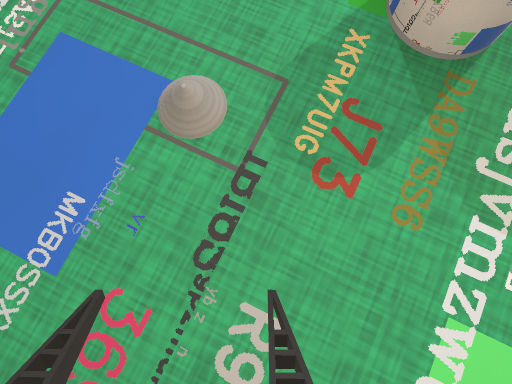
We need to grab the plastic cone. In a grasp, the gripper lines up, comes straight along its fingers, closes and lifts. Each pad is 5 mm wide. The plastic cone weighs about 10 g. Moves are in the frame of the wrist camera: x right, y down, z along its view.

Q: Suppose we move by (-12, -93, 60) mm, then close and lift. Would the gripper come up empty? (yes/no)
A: yes

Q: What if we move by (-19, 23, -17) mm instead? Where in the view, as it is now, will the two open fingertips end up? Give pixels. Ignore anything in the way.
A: (29, 369) and (215, 370)

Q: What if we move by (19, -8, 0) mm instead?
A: (149, 275) and (313, 275)

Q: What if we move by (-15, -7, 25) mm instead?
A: (94, 264) and (233, 264)

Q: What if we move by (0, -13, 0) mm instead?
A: (103, 261) and (267, 261)

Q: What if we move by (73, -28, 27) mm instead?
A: (277, 220) and (416, 219)

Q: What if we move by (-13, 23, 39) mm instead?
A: (111, 314) and (239, 314)
